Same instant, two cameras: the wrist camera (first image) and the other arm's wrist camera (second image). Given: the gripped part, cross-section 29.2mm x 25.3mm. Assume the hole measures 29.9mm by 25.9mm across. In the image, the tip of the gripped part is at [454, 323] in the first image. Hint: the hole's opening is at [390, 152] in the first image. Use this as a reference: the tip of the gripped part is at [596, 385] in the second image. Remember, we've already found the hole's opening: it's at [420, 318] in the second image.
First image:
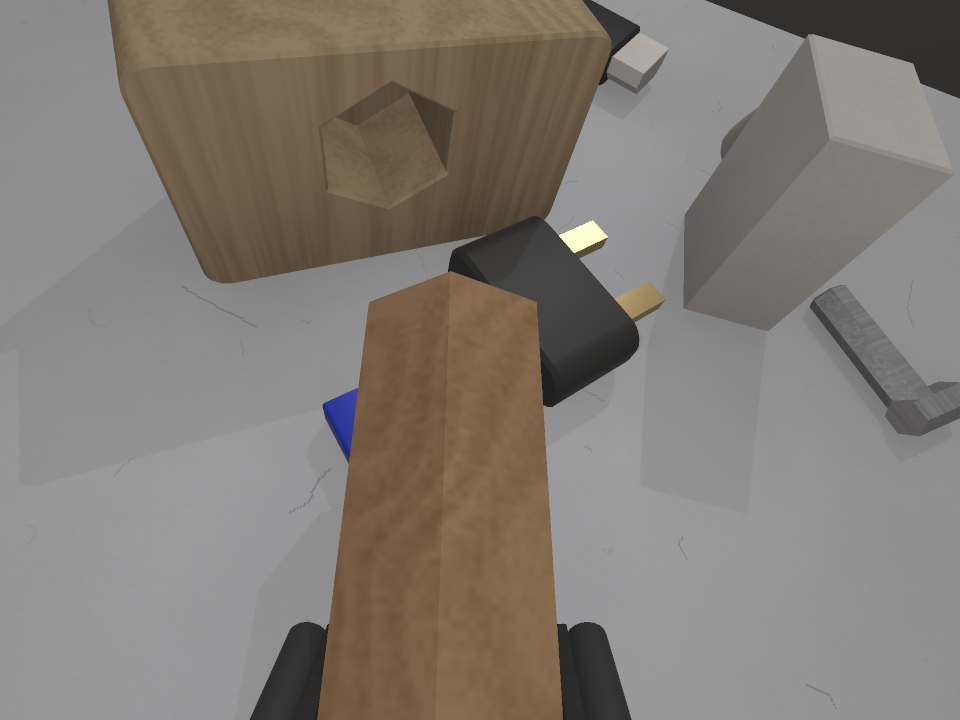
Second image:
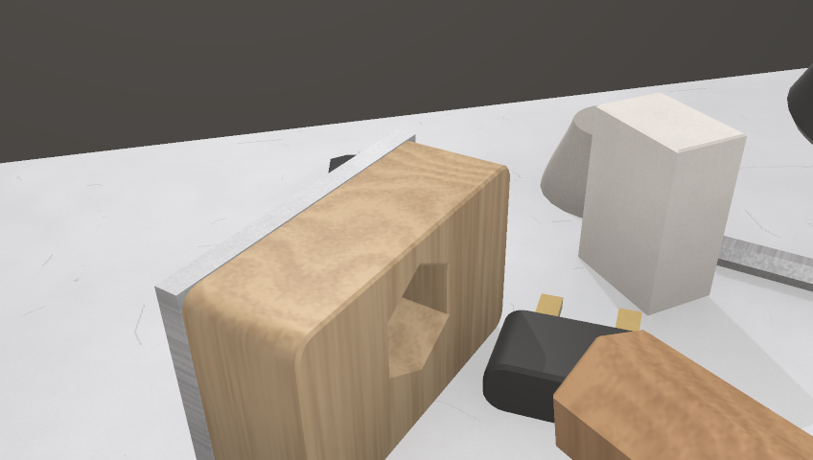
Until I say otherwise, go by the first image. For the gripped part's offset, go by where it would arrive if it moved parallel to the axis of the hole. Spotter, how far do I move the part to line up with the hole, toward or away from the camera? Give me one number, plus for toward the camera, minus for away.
-3 mm

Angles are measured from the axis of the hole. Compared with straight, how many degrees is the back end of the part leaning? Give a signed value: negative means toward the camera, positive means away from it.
-7°

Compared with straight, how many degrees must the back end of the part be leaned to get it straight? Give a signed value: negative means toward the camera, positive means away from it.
+7°

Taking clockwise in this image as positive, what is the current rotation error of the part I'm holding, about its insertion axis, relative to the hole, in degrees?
-9°

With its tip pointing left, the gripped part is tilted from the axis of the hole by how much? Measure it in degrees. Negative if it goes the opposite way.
-20

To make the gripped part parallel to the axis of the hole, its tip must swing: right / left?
left
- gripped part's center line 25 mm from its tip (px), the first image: [450, 473]
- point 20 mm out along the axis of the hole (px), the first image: [422, 226]
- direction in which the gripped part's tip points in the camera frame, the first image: [0.00, -0.87, 0.49]
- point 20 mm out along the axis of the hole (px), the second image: [498, 348]
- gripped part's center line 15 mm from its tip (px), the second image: [657, 429]
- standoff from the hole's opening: 43 mm
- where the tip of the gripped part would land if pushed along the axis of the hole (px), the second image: [415, 315]
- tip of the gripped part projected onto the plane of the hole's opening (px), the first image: [380, 144]

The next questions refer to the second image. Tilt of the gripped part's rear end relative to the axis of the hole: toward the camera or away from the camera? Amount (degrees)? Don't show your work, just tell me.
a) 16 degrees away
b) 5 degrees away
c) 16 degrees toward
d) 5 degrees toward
c
